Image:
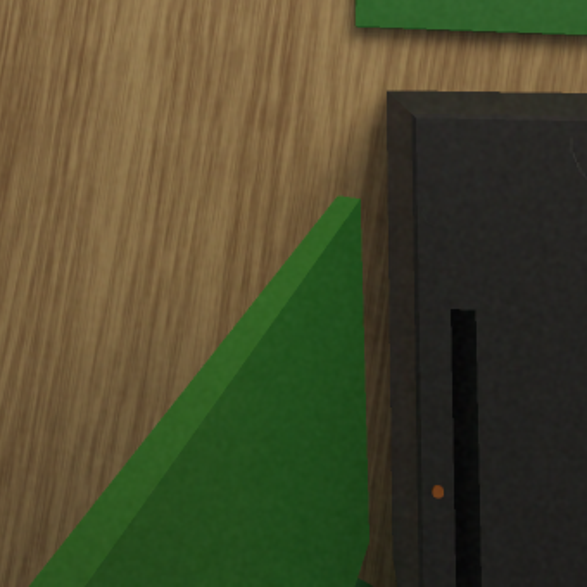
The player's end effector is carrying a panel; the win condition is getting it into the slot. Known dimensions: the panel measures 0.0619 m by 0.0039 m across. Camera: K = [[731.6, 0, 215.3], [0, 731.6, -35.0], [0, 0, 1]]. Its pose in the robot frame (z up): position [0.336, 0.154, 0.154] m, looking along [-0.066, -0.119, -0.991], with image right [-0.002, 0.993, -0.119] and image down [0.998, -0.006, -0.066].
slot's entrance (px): x=466, y=493
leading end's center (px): x=354, y=370
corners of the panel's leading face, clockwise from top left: x=338, y=195, x=360, y=198, x=369, y=540, x=348, y=532
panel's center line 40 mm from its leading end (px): x=263, y=562
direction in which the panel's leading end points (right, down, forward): [0.45, -0.10, 0.89]
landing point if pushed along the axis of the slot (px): x=352, y=355
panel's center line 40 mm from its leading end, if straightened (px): x=377, y=534

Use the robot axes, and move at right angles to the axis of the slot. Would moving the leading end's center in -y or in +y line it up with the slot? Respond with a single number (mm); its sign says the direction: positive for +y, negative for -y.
19.5

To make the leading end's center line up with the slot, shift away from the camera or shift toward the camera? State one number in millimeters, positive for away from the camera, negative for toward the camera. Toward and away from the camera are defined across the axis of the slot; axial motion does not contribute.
26.3

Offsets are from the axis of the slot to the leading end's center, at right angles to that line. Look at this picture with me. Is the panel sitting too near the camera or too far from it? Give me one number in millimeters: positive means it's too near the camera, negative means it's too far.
+26.3 mm

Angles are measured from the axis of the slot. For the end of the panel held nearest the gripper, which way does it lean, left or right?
left

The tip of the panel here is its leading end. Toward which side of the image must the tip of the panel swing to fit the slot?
Left

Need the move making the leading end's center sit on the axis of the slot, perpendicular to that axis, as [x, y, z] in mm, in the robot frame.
[22.2, 19.5, 0.0]

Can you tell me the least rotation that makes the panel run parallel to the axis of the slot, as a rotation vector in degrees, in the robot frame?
[-20, -9, 0]

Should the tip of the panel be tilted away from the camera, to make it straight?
Yes

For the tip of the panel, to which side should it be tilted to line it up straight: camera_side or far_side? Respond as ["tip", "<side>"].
["tip", "far_side"]

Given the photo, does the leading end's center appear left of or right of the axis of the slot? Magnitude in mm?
left, 13.6 mm

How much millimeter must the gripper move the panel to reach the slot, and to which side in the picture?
13.6 mm to the right
